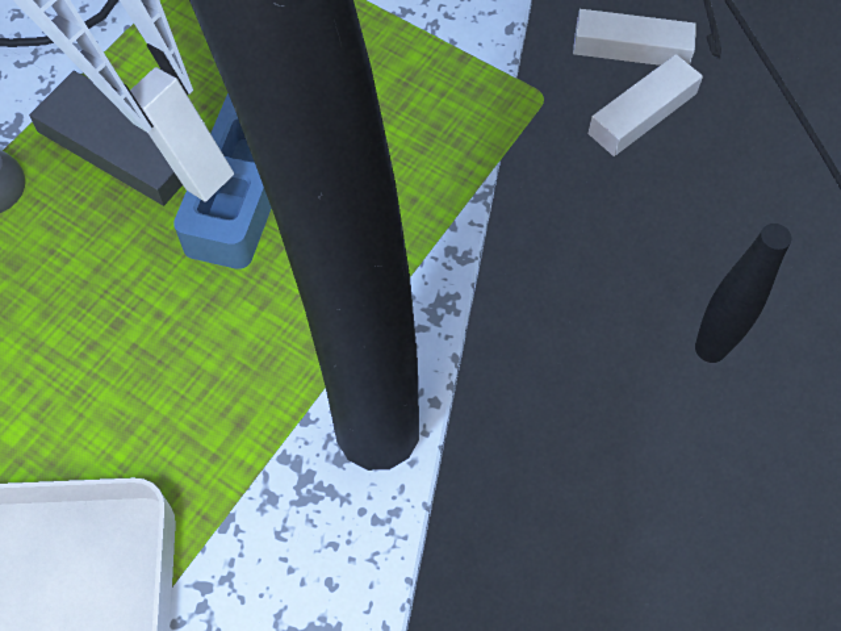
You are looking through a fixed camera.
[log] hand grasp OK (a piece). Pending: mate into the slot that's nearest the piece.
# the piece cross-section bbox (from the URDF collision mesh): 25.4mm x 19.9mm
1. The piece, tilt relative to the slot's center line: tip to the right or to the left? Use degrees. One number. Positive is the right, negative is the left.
12

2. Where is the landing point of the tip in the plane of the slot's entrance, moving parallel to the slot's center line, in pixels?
(214, 196)

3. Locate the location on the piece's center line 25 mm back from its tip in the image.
(193, 154)

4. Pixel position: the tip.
(210, 181)

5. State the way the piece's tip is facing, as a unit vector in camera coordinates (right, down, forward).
[0.25, 0.53, 0.81]

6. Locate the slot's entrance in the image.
(222, 194)

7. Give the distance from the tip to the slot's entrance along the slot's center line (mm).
16.3

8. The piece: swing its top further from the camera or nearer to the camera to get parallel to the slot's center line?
Nearer

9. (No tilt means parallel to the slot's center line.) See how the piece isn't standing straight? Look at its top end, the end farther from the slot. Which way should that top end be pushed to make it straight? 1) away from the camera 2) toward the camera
2

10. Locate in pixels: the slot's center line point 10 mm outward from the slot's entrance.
(219, 185)

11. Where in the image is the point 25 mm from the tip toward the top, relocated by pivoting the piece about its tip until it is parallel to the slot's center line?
(203, 157)

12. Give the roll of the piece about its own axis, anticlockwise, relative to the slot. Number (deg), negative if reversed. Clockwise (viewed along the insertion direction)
-27

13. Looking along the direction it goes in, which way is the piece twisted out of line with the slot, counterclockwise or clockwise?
It's twisted 27° clockwise out of line.

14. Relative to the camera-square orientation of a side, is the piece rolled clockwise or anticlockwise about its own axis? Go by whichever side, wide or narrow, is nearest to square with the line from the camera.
Anticlockwise

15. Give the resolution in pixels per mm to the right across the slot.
1.6

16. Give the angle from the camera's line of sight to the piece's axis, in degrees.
48

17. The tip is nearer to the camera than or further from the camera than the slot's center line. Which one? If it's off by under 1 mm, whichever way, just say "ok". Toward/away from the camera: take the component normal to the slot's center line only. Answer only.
ok
